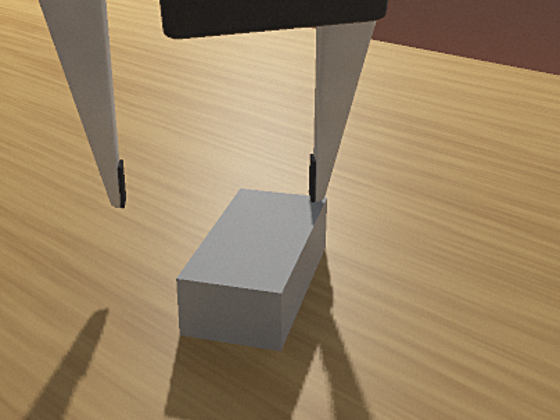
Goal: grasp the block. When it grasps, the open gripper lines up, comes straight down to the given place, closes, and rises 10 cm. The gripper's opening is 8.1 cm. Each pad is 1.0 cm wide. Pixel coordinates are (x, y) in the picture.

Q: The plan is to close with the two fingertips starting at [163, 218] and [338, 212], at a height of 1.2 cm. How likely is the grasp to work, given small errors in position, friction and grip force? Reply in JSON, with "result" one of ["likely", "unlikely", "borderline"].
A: {"result": "unlikely"}
